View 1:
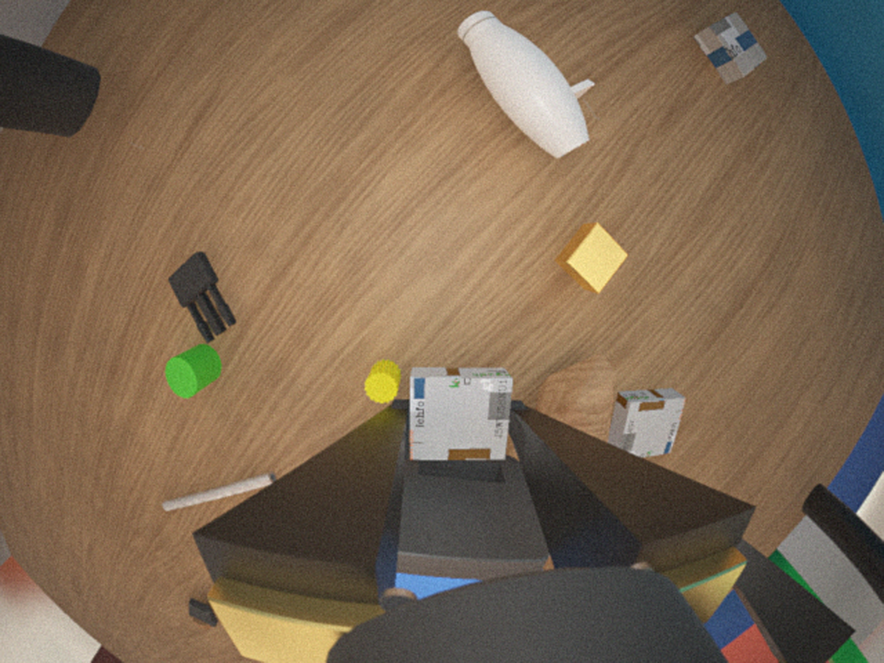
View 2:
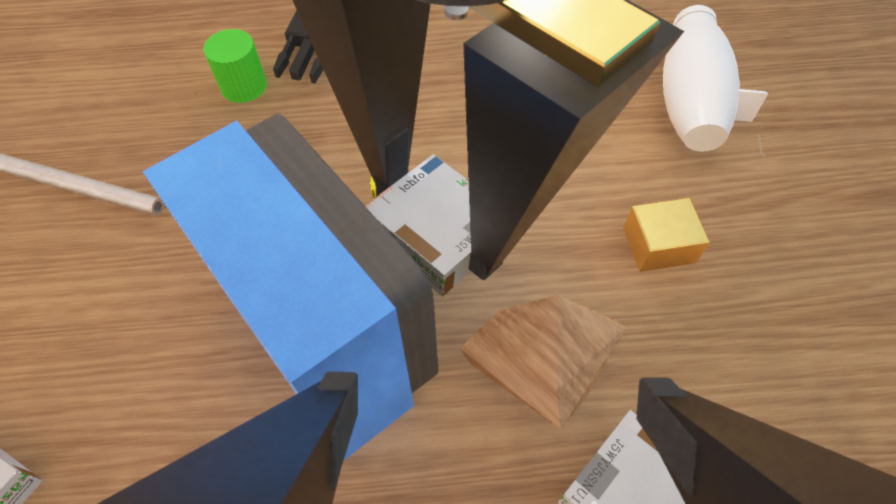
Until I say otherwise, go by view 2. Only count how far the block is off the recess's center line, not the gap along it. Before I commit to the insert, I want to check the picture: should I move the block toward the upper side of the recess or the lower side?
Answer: Move it toward the lower side in the picture.

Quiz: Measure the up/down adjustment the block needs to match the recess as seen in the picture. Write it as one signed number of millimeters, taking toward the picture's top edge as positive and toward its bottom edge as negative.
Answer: -8 mm

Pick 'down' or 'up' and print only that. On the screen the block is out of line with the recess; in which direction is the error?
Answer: up

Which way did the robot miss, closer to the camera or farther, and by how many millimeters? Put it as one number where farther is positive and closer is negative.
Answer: -3 mm

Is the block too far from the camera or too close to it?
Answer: Too close to the camera, by 3 mm.

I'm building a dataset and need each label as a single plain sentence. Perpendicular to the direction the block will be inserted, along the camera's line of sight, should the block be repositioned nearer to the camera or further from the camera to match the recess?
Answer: It should be repositioned further from the camera.

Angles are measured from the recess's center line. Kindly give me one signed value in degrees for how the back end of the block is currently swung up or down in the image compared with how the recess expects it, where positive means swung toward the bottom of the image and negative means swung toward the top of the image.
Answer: -5°

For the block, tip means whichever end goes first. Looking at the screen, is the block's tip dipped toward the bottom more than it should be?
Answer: Yes

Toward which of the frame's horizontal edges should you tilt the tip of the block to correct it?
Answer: Toward the top edge

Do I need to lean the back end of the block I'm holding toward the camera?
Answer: Yes.

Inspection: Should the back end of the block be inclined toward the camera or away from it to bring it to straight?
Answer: The back end should be inclined 8° toward the camera.
